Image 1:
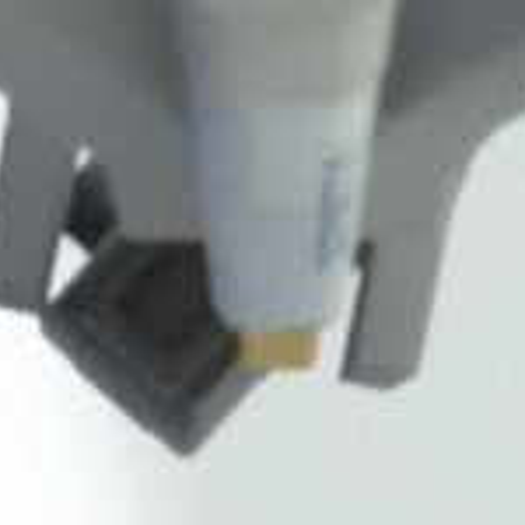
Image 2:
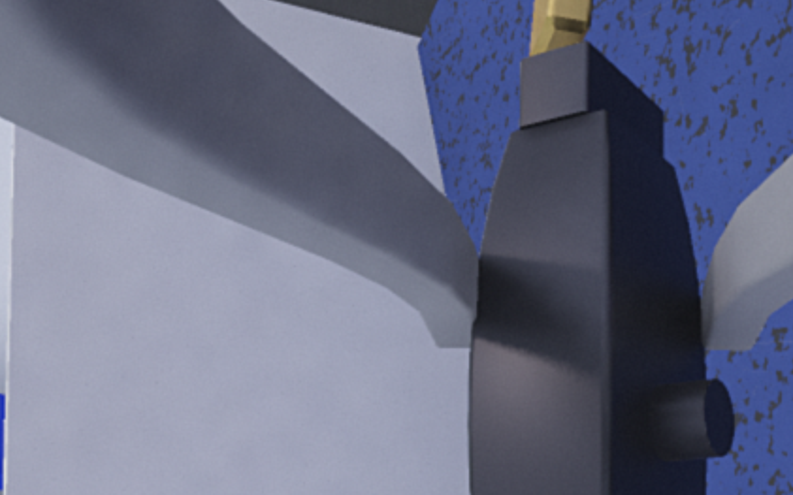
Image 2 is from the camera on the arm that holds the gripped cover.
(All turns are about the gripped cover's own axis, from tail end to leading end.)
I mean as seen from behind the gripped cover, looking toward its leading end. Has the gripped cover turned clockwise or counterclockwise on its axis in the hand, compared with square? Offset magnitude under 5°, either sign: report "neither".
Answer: counterclockwise
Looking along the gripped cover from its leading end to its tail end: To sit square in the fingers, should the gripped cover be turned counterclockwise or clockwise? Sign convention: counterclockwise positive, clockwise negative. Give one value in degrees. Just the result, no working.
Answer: 29
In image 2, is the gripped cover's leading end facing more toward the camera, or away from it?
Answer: away
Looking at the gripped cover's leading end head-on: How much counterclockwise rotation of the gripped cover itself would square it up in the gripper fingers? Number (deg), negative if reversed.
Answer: 29
